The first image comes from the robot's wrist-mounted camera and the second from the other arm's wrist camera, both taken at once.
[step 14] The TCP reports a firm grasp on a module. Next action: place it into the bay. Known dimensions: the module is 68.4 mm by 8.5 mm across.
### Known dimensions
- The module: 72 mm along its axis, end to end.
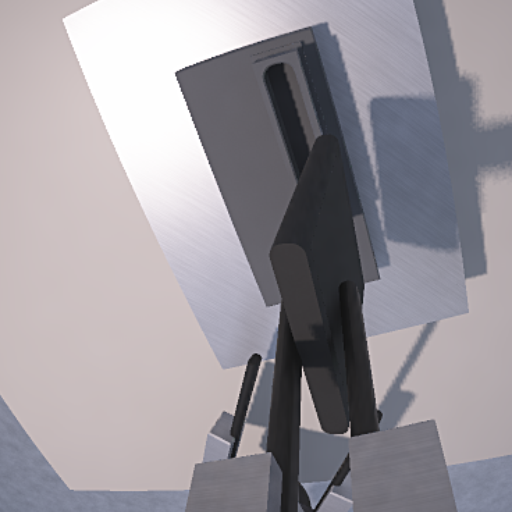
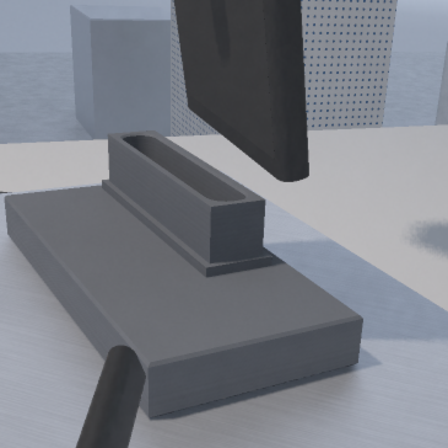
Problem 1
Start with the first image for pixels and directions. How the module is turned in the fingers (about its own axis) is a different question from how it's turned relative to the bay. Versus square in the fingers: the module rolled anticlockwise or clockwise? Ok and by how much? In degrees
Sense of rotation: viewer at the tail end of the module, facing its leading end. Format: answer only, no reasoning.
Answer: clockwise, 5°

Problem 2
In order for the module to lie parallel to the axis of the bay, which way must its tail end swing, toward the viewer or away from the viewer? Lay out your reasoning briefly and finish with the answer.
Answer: Leading end at (341, 220)
50 mm back along its center line: (325, 303)
If it were straight, that would be at (352, 292)
The difference has a component of 10.0 px away from the viewer
At about 2.87 px/mm, that's 10.0 / 2.87 = 3.5 mm
Its tail end leans asin(3.5 / 50) = 4° that way, so its leading end points toward the viewer
Answer: toward

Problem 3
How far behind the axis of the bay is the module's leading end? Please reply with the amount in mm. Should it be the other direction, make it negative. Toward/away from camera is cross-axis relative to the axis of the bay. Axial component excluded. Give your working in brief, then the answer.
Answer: The first image: leading end at (341, 220), bay at (303, 152)
The second image: leading end at (242, 137), bay at (178, 163)
Let g be the gap along the axis, d the offset away from the first image's camera, and s the offset to the right in the first image
s ≈ 12.3 mm
In the first image it looks 25.0 mm out along the axis: 0.29 g + 0.95 d - 0.11 s = 25.0
In the second image it looks 7.6 mm out along the axis: 0.96 g - 0.28 d + 0.07 s = 7.6
Solving: g = 13.9 mm, d = 23.5 mm
Answer: 23.5

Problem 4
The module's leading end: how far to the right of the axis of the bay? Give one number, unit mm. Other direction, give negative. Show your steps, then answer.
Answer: Leading end at (341, 220), bay at (303, 152)
Gap along the axis ≈ 13.8 mm
Pushed straight in, it lands at (339, 205)
Its miss has a component of 31.6 px to the right
Scale that way ≈ 2.57 px/mm
Offset = 31.6 / 2.57 = 12.3 mm
Answer: 12.3

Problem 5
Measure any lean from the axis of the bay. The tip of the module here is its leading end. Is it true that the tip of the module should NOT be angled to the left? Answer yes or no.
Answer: no

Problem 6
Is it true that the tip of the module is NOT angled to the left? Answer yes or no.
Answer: yes

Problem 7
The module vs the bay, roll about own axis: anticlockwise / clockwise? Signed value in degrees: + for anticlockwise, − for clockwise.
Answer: -5

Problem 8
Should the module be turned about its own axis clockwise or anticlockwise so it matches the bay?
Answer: anticlockwise

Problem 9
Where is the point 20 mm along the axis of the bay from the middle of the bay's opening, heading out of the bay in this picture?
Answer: (303, 168)

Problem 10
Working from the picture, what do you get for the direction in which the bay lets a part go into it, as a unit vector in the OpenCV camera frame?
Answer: [-0.01, -0.57, 0.82]

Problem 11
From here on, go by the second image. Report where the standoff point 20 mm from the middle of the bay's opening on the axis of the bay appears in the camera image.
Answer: (179, 95)

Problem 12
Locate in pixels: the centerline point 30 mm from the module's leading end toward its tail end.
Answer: (231, 24)

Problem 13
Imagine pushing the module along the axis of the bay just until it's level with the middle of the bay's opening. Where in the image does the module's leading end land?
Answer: (240, 185)

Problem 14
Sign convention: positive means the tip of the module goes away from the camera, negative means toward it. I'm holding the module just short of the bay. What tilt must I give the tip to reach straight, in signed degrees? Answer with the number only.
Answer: -6

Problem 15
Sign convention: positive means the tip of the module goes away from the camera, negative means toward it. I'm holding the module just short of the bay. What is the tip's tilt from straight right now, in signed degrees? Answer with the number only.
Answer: 6
